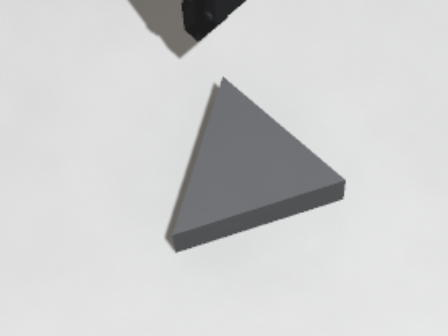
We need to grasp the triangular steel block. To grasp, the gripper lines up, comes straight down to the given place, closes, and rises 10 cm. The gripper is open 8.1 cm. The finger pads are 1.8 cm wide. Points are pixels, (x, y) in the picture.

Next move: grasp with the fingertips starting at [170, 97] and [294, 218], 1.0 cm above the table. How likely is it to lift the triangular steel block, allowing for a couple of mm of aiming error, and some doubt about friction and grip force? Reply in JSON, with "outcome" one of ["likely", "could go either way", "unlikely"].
{"outcome": "could go either way"}
